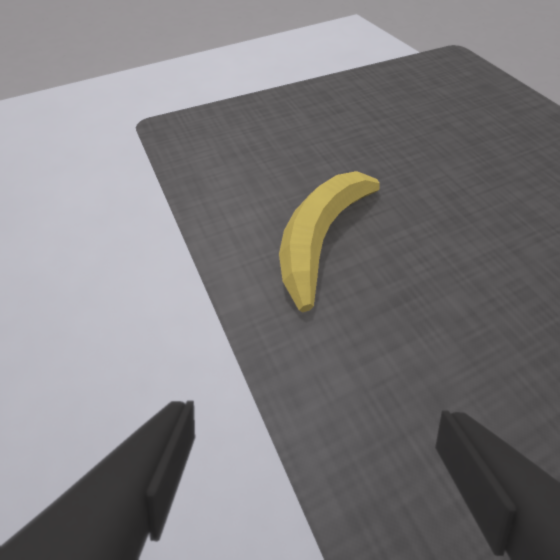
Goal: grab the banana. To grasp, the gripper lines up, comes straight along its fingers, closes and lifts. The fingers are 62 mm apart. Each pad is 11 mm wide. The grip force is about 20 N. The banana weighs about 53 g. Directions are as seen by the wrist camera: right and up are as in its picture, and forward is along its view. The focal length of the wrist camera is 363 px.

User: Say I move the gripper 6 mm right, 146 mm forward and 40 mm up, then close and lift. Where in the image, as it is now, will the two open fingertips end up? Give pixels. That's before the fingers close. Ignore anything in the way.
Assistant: (255, 273) and (350, 277)

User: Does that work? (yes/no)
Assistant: yes
